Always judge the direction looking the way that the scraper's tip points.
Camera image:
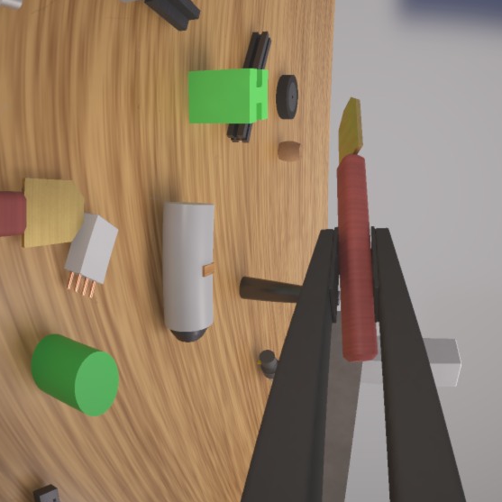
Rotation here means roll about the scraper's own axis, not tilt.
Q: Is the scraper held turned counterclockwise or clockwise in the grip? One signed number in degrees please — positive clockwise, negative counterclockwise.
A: 22
